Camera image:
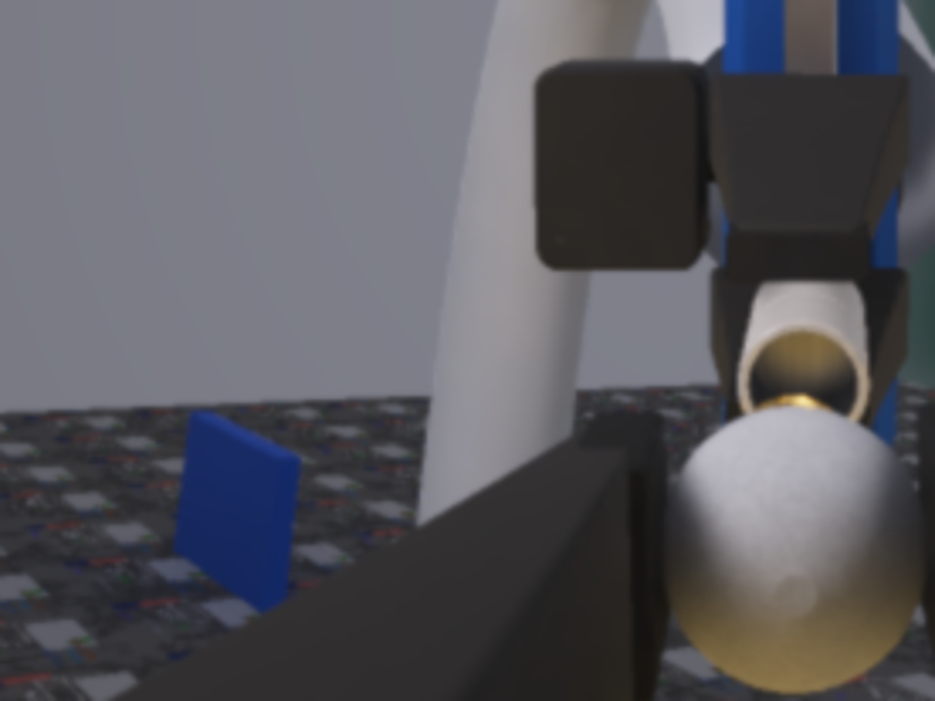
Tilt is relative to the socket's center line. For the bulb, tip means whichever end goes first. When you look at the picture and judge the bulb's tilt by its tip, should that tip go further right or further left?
The tip should go further right.

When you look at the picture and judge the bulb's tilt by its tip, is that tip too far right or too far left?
The tip is too far left.

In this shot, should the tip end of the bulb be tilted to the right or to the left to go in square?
It should be tilted to the right.

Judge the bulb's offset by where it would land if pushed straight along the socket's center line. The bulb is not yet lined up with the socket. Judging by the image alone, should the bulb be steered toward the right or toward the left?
Toward the right

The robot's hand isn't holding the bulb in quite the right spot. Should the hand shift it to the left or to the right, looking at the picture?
It should shift it to the right.

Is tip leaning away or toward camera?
away

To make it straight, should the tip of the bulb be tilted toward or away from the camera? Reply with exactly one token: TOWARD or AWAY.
TOWARD
